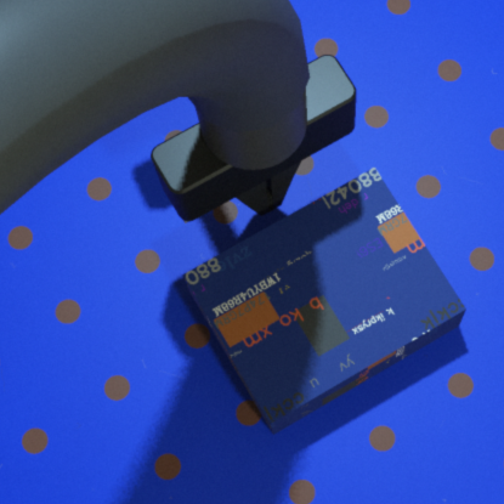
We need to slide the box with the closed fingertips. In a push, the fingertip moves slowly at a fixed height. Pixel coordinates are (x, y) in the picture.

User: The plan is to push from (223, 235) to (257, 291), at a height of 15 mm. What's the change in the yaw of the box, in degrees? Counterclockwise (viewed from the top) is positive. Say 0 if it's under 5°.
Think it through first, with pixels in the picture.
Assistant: In the picture, it goes mostly down.
The center of mass is at (324, 300).
The push's line passes left of the center of mass.
Pushing down, left of the center of mass, turns it counterclockwise.
Answer: 10
